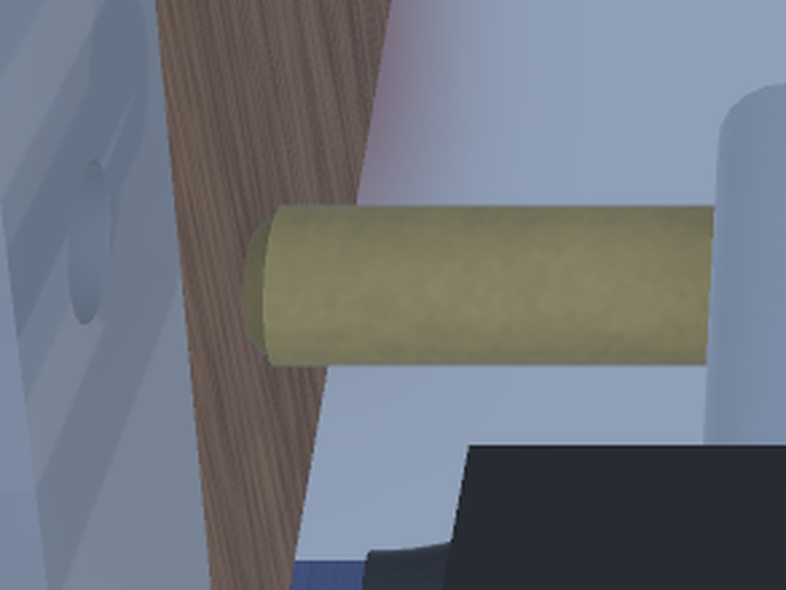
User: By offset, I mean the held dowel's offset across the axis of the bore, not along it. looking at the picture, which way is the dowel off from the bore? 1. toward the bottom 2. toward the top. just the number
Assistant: 1

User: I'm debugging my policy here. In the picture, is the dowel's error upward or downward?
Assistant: Downward

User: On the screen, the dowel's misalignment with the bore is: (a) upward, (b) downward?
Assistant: (b) downward

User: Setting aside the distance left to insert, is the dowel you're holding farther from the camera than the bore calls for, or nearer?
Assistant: Farther
